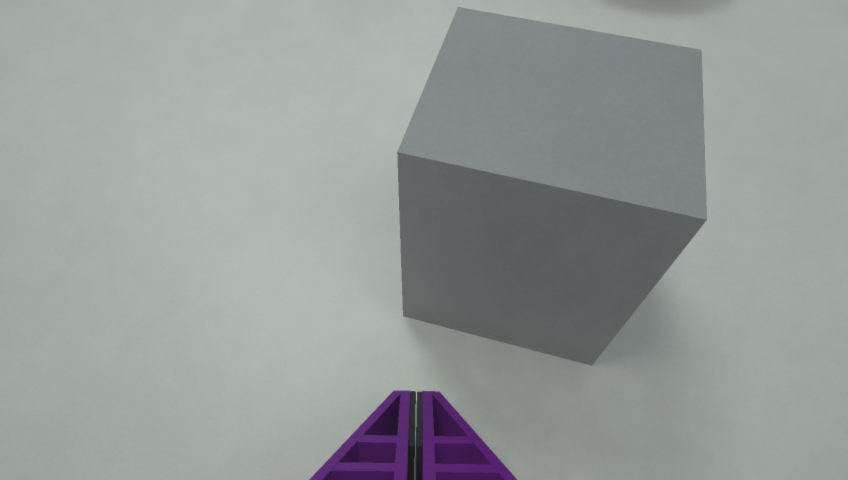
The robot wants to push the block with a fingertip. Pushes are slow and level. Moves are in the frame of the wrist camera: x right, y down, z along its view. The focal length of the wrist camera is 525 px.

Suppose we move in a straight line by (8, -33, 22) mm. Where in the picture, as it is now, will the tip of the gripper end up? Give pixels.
(450, 255)

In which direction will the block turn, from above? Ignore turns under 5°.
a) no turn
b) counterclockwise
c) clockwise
c
